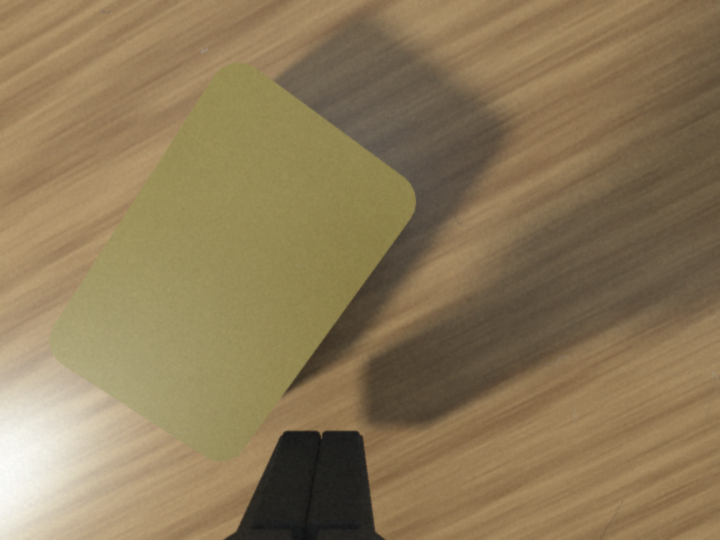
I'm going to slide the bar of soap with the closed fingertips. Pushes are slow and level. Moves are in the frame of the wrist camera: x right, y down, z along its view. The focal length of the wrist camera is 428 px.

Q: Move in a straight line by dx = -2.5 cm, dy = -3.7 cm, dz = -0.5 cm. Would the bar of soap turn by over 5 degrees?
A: Yes

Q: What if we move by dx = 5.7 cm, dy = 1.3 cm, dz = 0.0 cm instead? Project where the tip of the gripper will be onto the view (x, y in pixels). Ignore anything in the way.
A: (534, 519)

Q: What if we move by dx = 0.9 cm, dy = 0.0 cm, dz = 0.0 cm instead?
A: (353, 469)
